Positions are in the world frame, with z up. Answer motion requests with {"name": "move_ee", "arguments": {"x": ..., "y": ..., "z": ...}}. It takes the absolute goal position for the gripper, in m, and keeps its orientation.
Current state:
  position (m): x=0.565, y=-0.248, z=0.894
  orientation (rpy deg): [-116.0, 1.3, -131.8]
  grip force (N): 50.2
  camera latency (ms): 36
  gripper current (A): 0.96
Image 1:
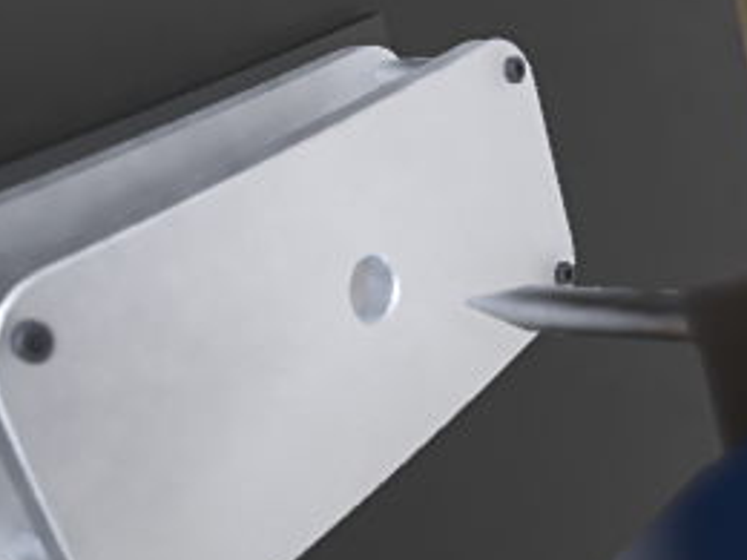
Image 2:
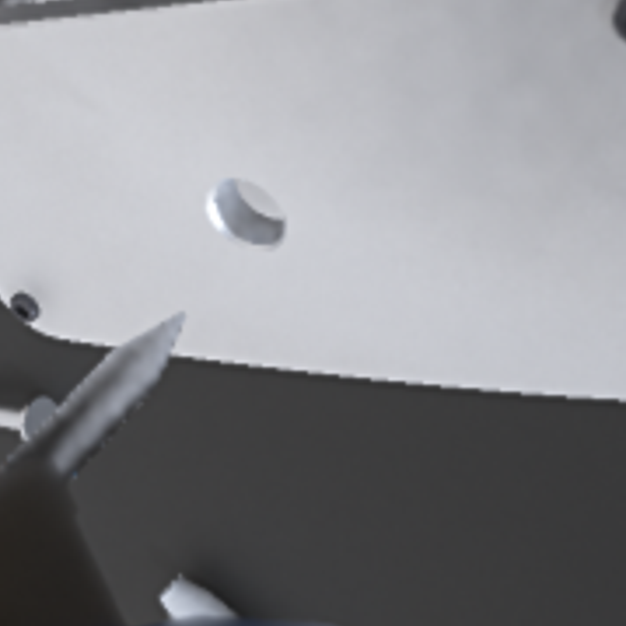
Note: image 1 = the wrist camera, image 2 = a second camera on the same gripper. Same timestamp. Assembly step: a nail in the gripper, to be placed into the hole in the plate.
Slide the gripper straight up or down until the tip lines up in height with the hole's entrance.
{"name": "move_ee", "arguments": {"x": 0.565, "y": -0.248, "z": 0.880}}

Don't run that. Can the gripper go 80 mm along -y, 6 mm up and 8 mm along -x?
{"name": "move_ee", "arguments": {"x": 0.557, "y": -0.328, "z": 0.900}}
